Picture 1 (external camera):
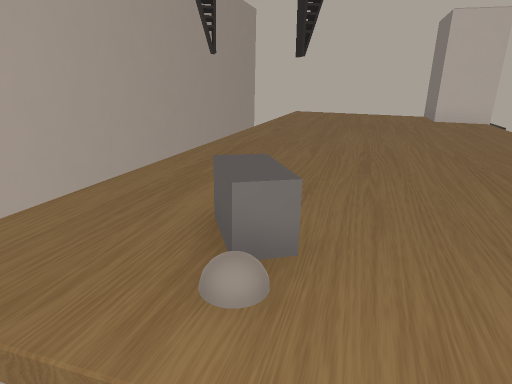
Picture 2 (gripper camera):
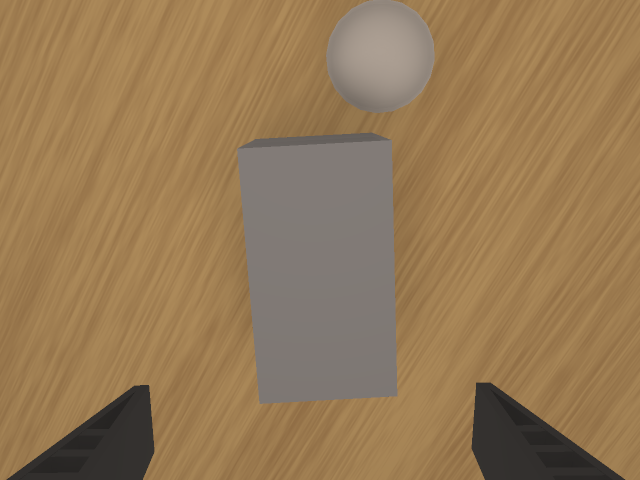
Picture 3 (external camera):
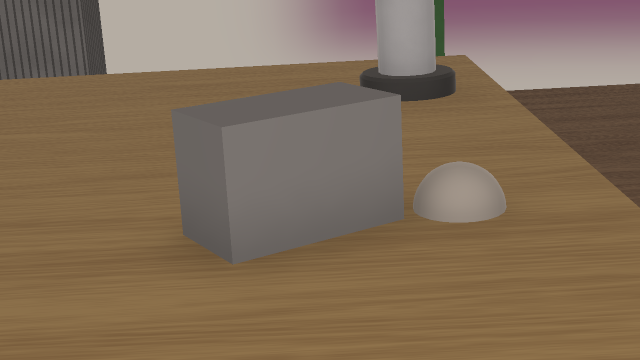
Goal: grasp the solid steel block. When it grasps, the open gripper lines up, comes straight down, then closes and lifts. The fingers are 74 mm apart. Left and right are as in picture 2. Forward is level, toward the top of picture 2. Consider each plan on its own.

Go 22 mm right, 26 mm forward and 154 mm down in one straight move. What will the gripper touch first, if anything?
The solid steel block

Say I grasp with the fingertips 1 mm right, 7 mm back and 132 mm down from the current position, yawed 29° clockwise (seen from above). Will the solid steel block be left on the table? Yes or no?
Yes

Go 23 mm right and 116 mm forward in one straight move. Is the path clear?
Yes

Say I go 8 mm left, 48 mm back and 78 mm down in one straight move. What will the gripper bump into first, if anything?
Nothing
